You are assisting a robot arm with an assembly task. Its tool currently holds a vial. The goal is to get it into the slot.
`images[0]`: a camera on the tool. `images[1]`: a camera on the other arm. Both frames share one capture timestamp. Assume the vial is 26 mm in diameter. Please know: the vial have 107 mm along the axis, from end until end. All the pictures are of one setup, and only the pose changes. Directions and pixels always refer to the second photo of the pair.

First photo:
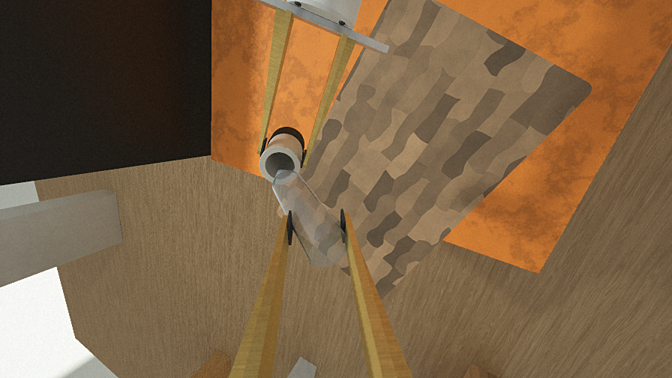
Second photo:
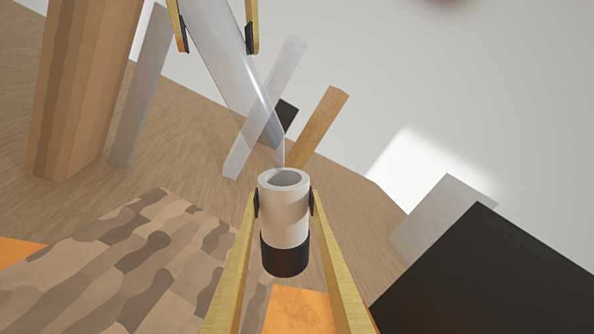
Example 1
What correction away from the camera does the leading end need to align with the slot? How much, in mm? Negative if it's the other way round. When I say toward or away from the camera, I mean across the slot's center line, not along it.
-3.8

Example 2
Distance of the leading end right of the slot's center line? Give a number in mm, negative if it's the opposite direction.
-2.1

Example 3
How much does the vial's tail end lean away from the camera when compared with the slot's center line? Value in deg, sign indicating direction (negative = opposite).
-2
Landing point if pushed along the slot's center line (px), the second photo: (280, 175)

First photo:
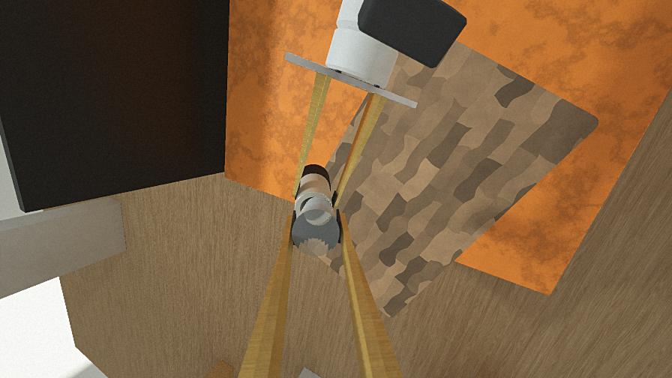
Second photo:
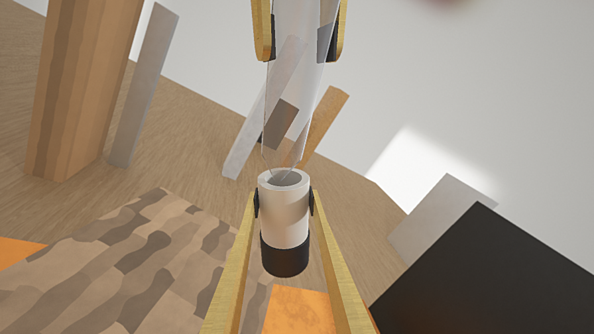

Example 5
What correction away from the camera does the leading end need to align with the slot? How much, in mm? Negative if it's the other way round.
3.5

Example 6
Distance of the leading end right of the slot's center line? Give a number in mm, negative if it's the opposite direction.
-4.1

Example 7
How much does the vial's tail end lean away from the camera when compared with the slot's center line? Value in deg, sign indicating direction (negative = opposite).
-21
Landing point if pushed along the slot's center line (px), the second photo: (277, 179)

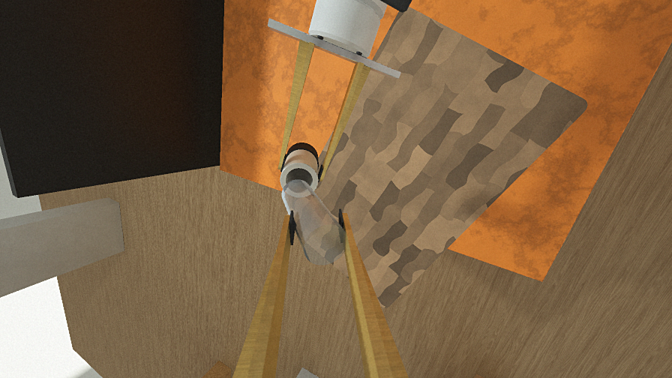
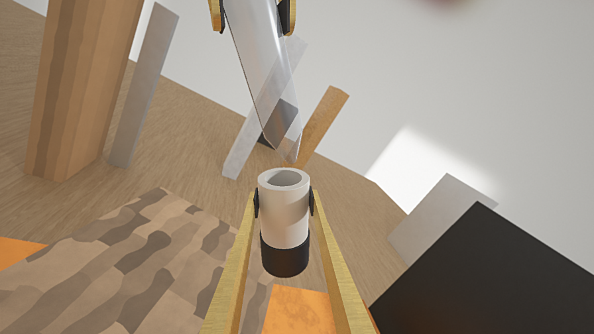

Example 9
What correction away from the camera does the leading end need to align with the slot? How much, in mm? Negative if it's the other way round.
-1.8

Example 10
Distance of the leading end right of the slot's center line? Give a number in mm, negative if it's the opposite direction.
6.0

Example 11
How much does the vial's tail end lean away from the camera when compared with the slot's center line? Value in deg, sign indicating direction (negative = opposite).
-9
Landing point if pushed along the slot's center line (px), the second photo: (291, 176)
